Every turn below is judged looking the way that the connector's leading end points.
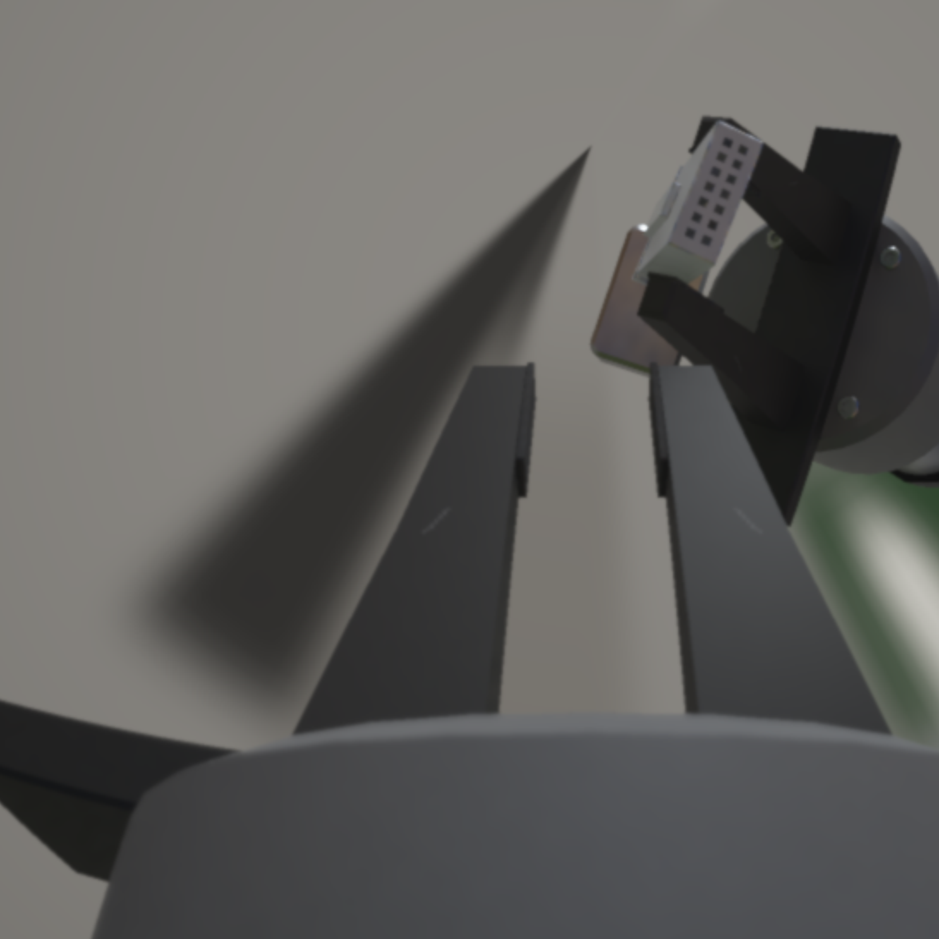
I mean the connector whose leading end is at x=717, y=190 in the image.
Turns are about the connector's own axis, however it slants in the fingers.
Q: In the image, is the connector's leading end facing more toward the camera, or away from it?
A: Toward

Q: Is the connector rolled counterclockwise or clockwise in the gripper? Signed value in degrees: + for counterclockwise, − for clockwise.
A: 5
